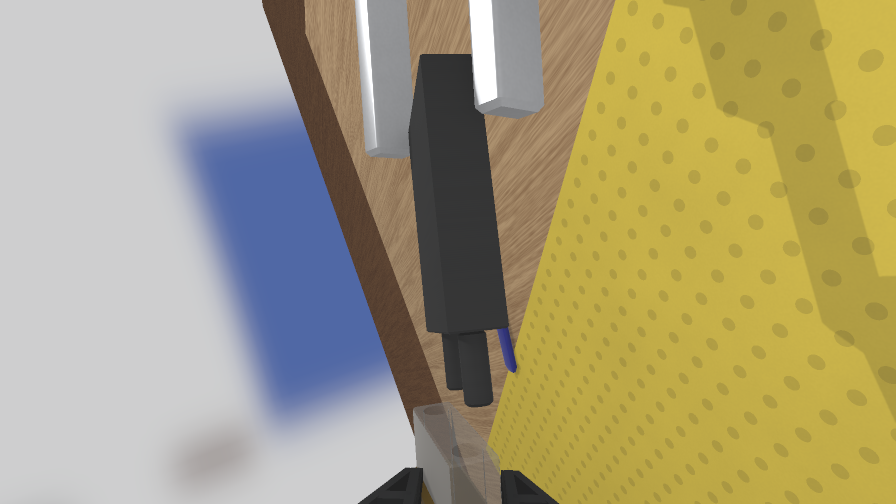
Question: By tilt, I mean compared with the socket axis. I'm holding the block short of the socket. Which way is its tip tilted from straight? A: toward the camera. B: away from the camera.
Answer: A

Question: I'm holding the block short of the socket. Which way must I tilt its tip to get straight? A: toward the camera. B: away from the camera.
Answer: B

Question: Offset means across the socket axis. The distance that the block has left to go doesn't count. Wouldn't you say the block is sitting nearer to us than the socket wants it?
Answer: Yes

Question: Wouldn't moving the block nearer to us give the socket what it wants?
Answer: No

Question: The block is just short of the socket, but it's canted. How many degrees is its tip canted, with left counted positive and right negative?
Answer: -2°

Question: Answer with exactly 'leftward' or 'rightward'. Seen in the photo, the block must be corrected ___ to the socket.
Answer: leftward

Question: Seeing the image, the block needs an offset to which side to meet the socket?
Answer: The left

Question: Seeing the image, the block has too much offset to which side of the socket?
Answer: The right
